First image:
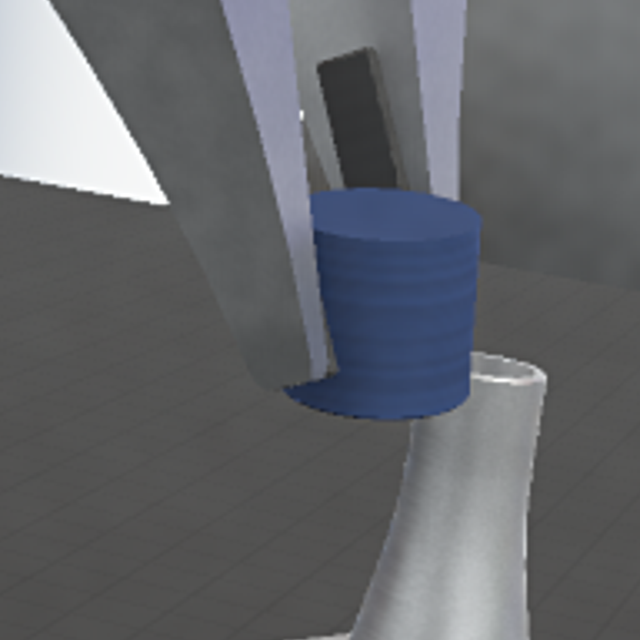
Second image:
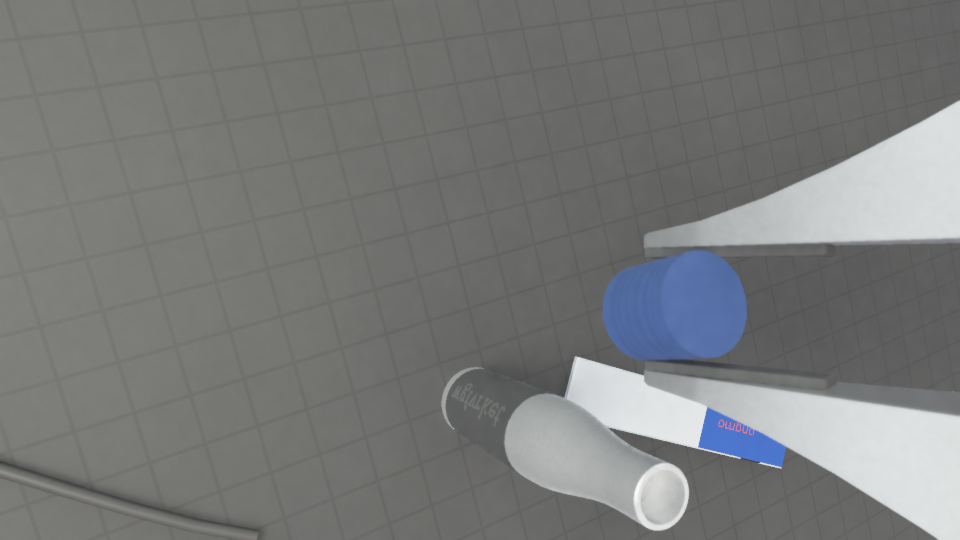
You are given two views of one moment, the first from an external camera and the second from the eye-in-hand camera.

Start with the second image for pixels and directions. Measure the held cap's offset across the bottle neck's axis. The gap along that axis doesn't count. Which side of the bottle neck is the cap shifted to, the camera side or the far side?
The camera side, 17.5 mm.

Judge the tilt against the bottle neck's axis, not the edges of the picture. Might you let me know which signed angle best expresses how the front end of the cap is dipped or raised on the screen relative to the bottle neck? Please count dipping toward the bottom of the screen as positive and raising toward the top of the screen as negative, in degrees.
+9°

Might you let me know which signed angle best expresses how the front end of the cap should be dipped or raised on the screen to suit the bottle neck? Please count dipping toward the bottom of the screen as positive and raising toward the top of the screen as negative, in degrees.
-9°

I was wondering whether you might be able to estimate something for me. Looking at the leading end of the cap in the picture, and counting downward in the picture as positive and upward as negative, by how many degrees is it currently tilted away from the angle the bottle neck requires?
+9°

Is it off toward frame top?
Yes

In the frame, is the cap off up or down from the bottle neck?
up
